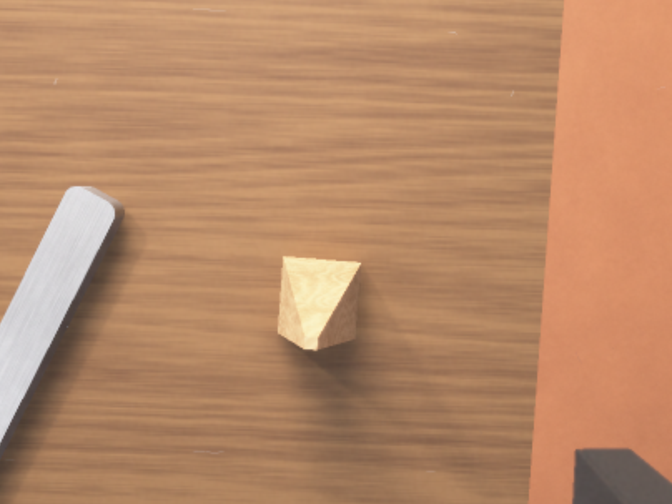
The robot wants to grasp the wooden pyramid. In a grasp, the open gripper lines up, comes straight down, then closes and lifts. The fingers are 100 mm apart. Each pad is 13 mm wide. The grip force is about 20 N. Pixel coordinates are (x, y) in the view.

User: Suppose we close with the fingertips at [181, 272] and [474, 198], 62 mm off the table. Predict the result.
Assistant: The fingers miss it, and close on air.
